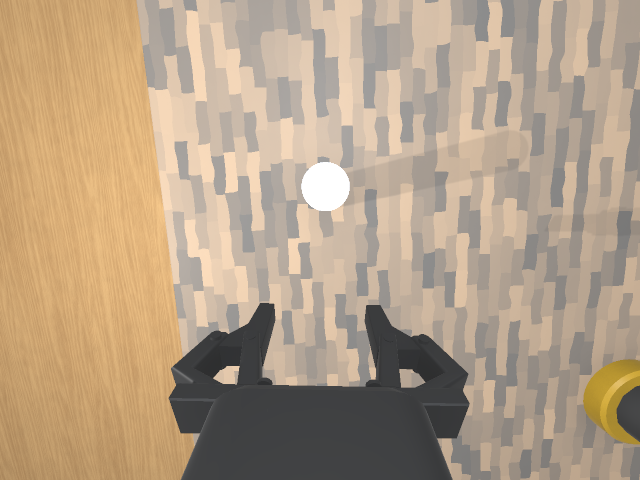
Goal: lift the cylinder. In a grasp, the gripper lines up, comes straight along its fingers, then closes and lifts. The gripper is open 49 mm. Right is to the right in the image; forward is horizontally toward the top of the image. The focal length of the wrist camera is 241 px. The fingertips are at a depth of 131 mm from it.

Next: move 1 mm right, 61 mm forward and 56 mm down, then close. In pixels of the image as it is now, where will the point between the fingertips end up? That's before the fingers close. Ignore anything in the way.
(321, 202)

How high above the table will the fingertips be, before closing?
73 mm

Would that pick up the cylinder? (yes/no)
yes
